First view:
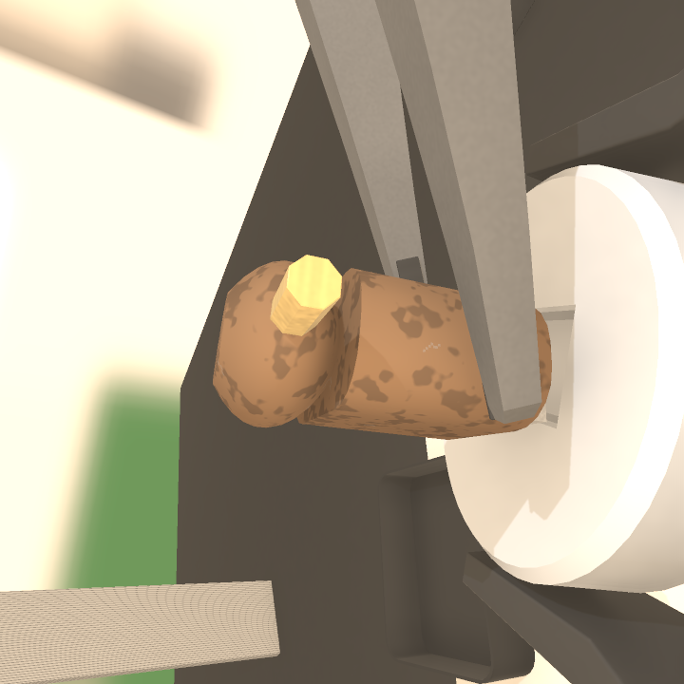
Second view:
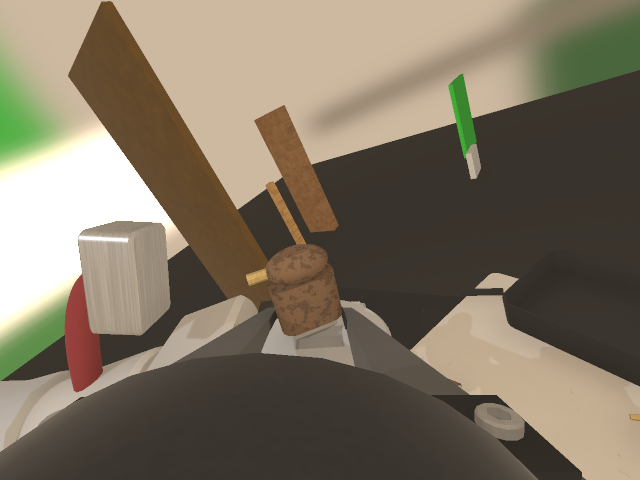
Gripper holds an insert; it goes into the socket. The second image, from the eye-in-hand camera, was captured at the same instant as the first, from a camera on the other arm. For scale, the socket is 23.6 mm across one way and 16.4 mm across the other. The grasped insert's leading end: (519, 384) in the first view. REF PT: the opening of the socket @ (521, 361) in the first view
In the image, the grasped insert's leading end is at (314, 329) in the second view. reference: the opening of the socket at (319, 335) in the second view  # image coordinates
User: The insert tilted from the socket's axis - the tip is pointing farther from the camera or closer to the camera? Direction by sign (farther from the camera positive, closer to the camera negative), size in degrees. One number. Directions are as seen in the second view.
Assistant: 0
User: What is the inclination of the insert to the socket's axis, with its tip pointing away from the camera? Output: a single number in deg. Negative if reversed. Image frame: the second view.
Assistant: 0
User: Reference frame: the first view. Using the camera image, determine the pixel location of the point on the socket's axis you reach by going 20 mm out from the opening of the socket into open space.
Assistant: (405, 343)
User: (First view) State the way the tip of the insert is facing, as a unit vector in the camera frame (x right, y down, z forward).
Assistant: [0.95, 0.15, 0.27]
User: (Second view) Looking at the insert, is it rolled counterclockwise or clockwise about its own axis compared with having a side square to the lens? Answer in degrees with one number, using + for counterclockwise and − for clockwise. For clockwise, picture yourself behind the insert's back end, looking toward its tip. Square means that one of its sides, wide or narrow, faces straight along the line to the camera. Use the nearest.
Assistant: 7
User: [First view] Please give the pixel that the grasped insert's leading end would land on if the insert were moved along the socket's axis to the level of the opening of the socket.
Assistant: (524, 385)
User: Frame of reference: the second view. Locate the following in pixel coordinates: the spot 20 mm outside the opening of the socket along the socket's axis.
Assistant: (316, 303)
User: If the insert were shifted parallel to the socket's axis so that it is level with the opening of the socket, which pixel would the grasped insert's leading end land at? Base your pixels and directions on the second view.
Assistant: (315, 331)
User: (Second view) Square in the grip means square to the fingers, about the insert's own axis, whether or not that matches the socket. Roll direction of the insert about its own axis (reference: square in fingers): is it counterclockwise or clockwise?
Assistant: Counterclockwise
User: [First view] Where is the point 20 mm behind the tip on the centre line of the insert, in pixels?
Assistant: (405, 367)
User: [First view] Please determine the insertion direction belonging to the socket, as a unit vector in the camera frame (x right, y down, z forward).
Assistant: [0.98, 0.15, 0.13]
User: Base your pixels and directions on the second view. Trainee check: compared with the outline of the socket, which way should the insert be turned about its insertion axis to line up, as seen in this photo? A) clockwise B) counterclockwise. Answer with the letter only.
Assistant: A
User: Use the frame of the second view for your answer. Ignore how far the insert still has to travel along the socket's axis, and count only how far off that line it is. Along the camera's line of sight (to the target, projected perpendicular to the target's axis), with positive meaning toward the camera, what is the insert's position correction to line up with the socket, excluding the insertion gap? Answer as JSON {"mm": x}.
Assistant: {"mm": 4.0}
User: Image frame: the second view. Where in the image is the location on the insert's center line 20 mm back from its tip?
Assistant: (306, 298)
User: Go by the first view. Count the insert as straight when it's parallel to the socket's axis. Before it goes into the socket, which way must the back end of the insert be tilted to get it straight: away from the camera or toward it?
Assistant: The back end must be tilted 8° away from the camera.
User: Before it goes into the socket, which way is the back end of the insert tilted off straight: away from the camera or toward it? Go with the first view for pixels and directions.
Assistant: The back end is tilted 8° toward the camera.
